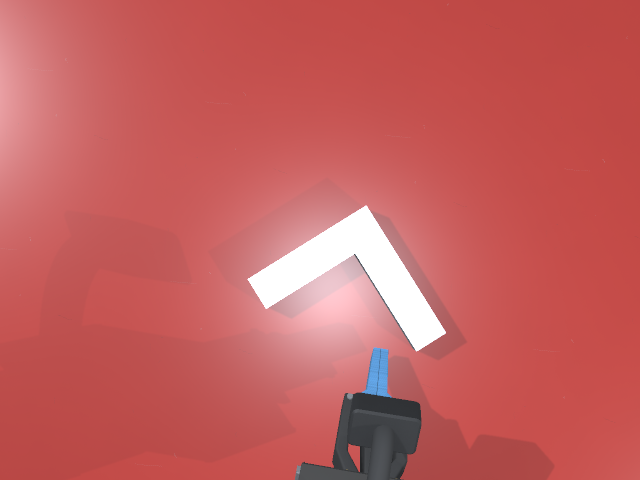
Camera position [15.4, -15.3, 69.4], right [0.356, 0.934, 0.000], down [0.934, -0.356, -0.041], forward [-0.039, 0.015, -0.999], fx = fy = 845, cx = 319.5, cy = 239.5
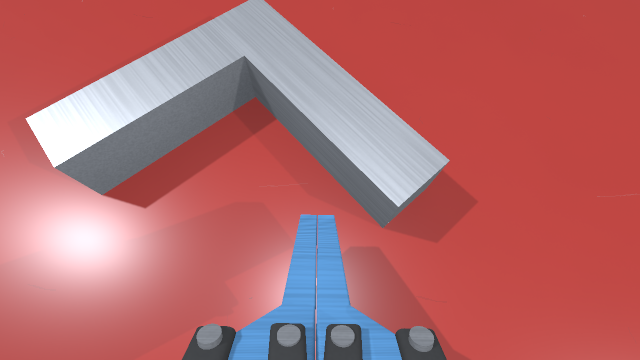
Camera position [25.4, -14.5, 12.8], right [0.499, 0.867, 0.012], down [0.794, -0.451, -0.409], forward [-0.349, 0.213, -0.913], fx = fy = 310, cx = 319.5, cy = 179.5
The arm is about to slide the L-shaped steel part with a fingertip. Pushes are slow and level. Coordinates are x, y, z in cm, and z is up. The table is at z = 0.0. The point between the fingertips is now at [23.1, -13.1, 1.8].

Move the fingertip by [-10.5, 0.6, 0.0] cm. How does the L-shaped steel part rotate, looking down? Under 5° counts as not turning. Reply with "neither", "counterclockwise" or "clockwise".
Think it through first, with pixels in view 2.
The push goes from [317, 235] to [219, 41].
In view 2, it goes mostly up.
The center of mass is at [251, 104]. Projected to the push's height, it's at [249, 98].
The push's line passes through the center of mass.
Pushing up, through the center of mass, slides it with almost no turn.
Answer: neither

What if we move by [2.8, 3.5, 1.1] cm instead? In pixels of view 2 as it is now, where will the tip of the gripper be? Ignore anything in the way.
[458, 249]
